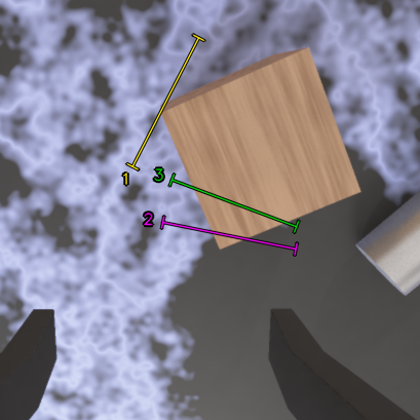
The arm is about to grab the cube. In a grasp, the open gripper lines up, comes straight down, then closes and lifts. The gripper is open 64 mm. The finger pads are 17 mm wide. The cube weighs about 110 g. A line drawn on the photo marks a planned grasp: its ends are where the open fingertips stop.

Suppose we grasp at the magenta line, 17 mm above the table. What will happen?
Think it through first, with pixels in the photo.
Open fingertips: (162, 222) and (295, 249)
Way in: clear.
The fingers overlap it by 41 mm from their tips.
They only catch its edge, so the first finger pushes it aside.
Answer: A finger catches its edge, and pushes it aside.
